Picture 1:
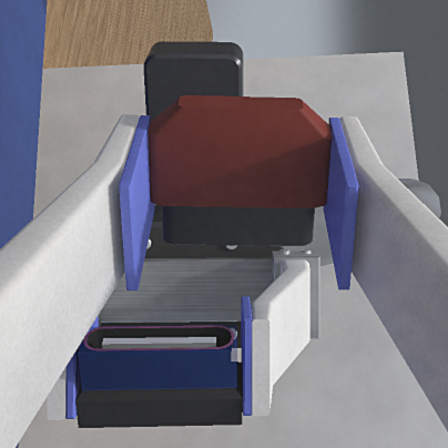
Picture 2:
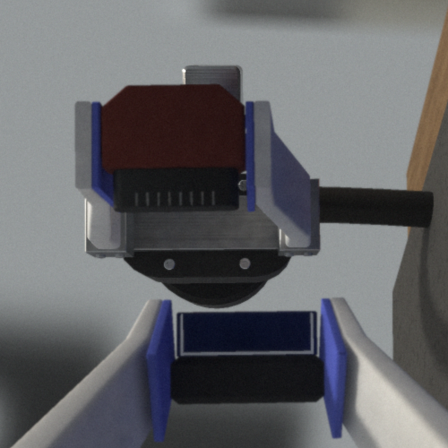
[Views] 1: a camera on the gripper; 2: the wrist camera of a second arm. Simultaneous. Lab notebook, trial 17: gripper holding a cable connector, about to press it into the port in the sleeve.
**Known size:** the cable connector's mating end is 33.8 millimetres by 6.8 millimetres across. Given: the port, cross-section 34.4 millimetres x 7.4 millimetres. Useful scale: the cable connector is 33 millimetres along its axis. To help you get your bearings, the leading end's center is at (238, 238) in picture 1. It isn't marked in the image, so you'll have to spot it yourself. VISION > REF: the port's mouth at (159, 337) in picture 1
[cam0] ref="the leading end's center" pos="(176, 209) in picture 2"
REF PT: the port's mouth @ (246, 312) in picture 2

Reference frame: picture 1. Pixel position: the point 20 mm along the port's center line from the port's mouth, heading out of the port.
(156, 268)
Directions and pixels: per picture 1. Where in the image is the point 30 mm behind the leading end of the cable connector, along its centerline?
(240, 115)
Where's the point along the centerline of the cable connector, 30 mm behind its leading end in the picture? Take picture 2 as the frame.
(174, 99)
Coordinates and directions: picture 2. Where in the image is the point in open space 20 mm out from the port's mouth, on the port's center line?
(246, 238)
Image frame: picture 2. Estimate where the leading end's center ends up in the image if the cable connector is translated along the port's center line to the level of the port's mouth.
(177, 313)
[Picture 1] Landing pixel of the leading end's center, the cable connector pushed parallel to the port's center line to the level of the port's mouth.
(237, 336)
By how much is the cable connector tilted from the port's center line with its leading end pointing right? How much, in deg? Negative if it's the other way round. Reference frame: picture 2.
+1
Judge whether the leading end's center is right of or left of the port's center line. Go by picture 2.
Left
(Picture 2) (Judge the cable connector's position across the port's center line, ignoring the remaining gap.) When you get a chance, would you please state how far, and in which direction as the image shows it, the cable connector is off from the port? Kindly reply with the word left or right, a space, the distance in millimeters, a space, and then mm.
left 18.6 mm
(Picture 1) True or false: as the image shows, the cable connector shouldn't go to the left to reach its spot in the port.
False
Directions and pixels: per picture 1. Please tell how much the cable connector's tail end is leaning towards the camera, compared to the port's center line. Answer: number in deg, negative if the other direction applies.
-1
